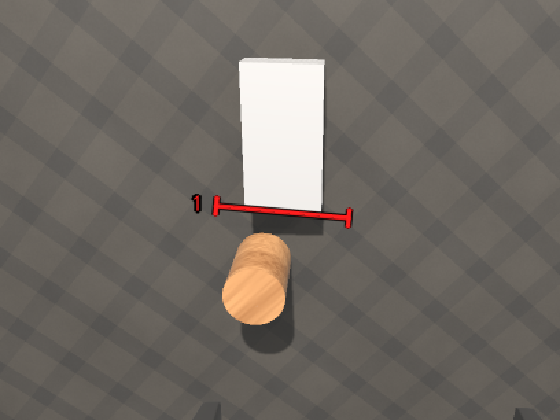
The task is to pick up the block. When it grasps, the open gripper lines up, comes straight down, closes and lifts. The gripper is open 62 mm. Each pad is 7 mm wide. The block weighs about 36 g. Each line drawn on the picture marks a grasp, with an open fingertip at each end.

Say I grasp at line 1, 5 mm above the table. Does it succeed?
No
